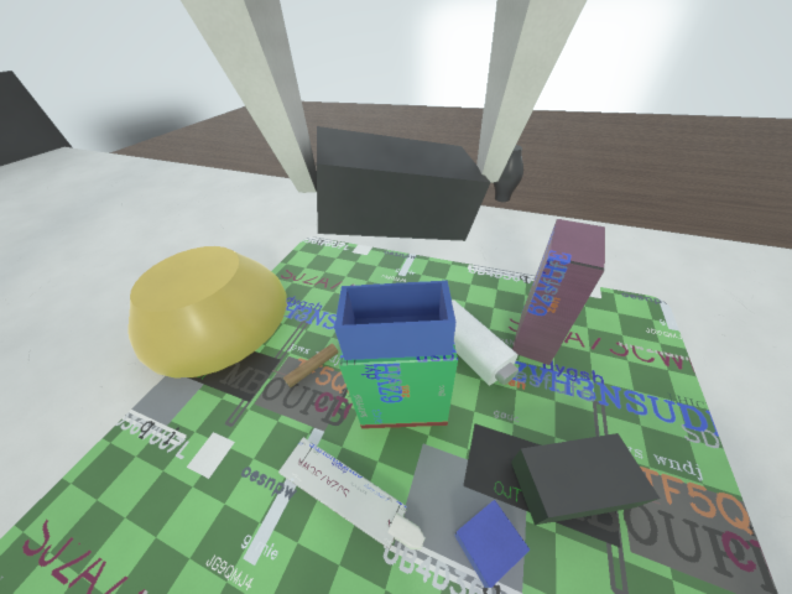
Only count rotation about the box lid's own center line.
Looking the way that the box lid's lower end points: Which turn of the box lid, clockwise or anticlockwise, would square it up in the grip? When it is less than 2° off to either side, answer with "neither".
clockwise
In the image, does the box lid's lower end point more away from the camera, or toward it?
away
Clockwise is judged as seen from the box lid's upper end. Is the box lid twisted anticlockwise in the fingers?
yes
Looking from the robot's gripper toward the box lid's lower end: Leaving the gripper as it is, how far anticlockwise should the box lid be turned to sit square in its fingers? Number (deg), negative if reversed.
-9
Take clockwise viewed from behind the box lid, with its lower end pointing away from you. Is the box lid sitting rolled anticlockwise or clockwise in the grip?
anticlockwise
